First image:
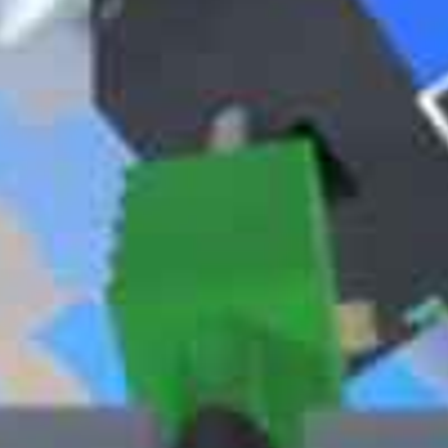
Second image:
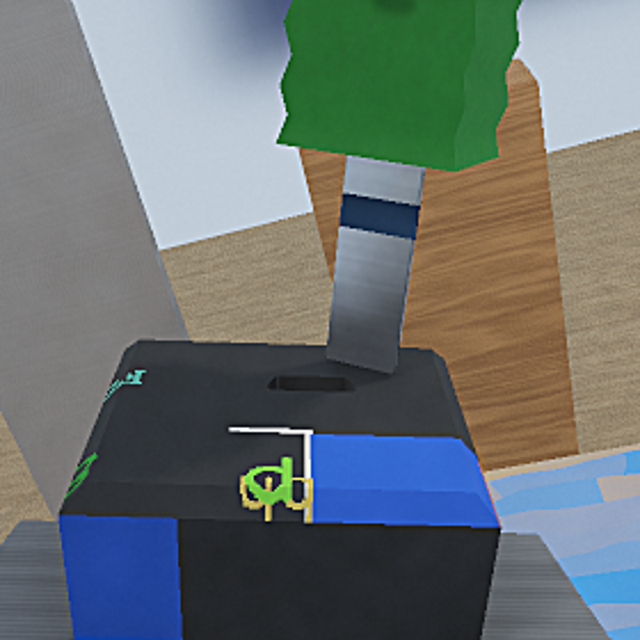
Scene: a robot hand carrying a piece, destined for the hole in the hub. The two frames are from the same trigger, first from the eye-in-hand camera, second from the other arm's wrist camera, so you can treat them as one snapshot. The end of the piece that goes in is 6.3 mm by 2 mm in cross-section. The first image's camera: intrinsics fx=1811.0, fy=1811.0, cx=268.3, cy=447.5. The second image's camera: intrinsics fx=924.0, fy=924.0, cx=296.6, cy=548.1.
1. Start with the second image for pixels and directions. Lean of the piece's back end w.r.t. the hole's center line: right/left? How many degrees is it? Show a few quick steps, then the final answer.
Leading end at (363, 363)
20 mm back along its center line: (397, 95)
If it were straight, that would be at (384, 96)
The difference has a component of 14.1 px right
At about 14.07 px/mm, that's 14.1 / 14.07 = 1.0 mm
Its back end leans asin(1.0 / 20) = 3° that way, so its leading end points left
=> Right, 3°
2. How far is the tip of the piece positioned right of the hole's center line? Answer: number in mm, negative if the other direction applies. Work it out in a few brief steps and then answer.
Leading end at (363, 363), hole at (311, 383)
Gap along the axis ≈ 0.3 mm
Pushed straight in, it lands at (363, 366)
Its miss has a component of 50.9 px right
Scale that way ≈ 12.33 px/mm
Offset = 50.9 / 12.33 = 4.1 mm
=> 4.1
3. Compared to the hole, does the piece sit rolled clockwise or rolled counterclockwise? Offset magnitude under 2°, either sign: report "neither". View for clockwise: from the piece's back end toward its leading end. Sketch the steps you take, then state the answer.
Across its leading end, its midline runs from (330, 355) to (398, 371)
Matched to the hole, that would run from (326, 360) to (400, 366)
So it's rolled about 26° clockwise
=> Clockwise
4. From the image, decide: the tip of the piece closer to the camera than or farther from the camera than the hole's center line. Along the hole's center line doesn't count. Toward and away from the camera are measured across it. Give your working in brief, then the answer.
The second image: leading end at (363, 363), hole at (311, 383)
The first image: leading end at (235, 151), hole at (317, 165)
Let g be the gap along the axis, d the offset away from the second image's camera, and s the offset to the right in the second image
s ≈ 4.1 mm
In the second image it looks 1.8 mm out along the axis: 0.92 g + 0.4 d - 0.01 s = 1.8
In the first image it looks -5.0 mm across the axis (right is positive): -0.96 d - 0.28 s = -5.0
Solving: g = 0.3 mm, d = 4.0 mm
=> Farther
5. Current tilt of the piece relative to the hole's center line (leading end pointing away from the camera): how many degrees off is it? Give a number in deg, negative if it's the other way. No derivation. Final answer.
-4
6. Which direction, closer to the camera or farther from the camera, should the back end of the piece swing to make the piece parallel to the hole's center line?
Closer
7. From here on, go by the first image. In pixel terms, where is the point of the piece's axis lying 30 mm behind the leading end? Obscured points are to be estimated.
(233, 369)
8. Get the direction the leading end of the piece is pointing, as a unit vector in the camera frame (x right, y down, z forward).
[-0.01, -0.53, 0.85]
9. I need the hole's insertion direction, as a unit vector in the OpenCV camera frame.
[-0.09, -0.53, 0.84]
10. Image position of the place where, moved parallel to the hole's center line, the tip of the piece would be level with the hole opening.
(234, 149)
